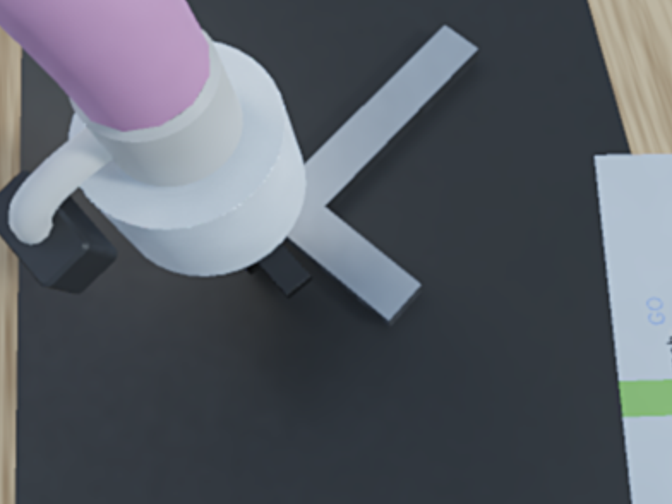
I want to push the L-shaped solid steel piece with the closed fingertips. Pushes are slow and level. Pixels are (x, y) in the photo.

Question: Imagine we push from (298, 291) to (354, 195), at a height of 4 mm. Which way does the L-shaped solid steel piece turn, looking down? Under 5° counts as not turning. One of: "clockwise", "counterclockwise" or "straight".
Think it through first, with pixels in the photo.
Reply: In the photo, it goes mostly up.
The center of mass is at (368, 170).
The push's line passes through the center of mass.
Pushing up, through the center of mass, slides it with almost no turn.
Answer: straight
